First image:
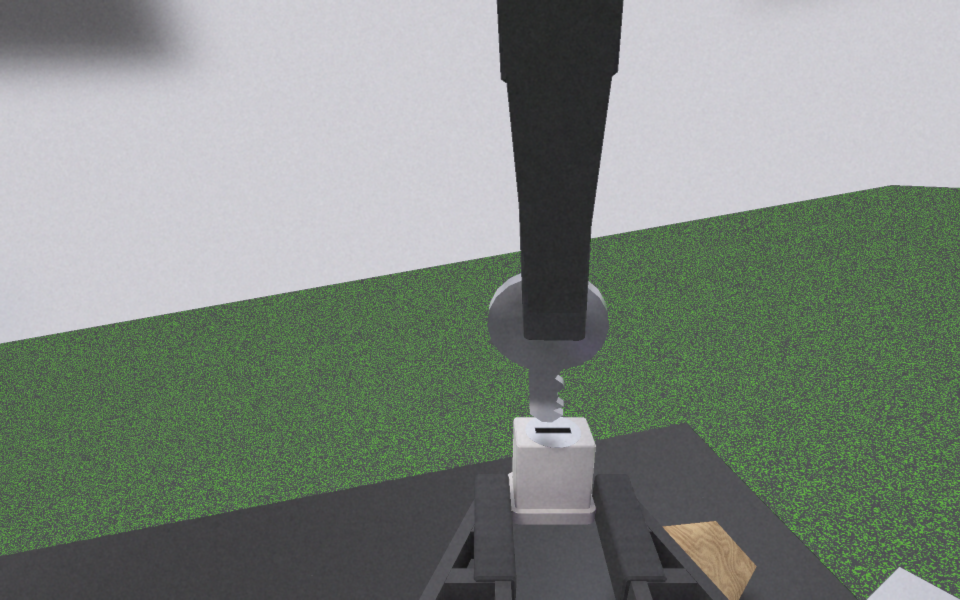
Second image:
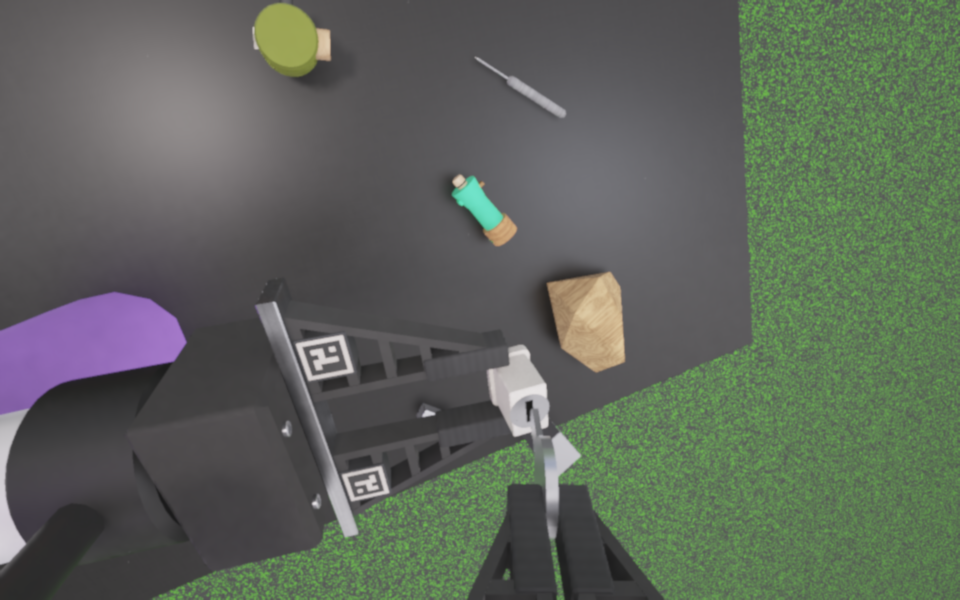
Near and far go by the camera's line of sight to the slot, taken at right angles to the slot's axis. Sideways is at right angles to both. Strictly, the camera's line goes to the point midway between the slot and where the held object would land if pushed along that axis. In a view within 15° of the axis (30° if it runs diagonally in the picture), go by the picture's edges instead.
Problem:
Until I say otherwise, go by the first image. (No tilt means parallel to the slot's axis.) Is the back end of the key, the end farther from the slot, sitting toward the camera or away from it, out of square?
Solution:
Toward the camera

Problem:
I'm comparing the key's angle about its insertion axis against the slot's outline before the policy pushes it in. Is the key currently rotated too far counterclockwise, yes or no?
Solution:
No.

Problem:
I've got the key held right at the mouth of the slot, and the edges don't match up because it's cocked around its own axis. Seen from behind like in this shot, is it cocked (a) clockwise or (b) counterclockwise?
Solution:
a

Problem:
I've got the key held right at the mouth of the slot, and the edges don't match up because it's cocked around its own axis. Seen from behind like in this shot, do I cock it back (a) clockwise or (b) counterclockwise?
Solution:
b

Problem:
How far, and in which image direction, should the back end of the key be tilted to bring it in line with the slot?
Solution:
2° to the right

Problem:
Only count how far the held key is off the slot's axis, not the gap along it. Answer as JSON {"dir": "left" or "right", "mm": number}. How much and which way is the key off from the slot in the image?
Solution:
{"dir": "left", "mm": 1.8}

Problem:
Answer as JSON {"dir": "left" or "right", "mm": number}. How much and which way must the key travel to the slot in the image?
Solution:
{"dir": "right", "mm": 1.8}
